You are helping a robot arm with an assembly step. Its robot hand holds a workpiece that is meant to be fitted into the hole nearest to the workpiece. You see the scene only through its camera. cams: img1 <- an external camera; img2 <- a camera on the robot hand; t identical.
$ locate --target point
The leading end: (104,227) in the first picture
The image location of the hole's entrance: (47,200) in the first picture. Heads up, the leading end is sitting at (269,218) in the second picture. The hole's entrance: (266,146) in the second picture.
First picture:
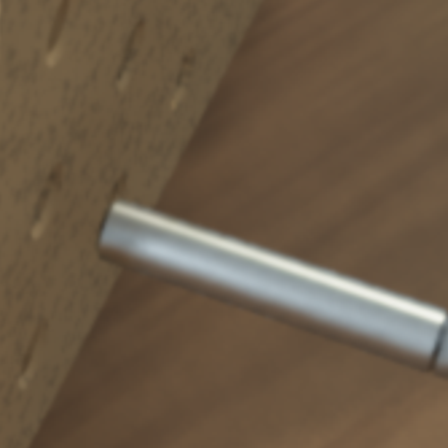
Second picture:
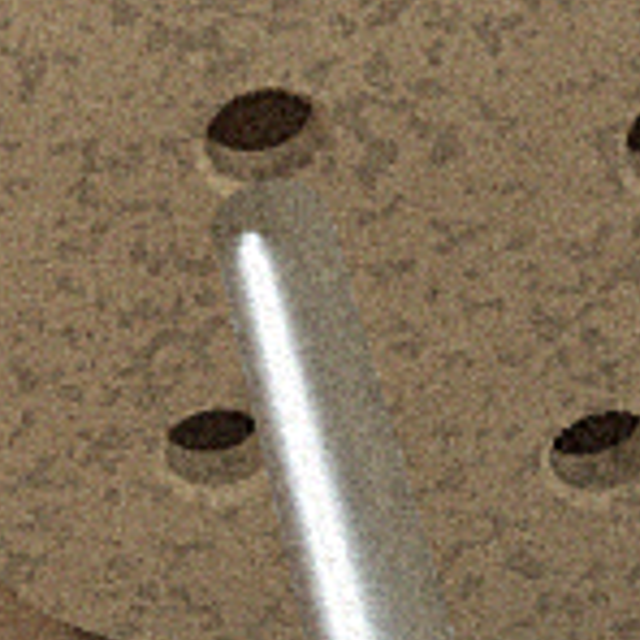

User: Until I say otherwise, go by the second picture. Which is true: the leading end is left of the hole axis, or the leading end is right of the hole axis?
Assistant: Left
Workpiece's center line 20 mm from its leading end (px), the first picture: (298,293)
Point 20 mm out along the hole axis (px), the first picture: (238,266)
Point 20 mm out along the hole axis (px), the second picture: (333,395)
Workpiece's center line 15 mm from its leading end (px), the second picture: (320,415)
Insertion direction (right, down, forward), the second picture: [0.00, -0.55, 0.83]
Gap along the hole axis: 6.4 mm
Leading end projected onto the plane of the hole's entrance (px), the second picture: (250,146)
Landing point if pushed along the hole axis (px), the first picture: (44,206)
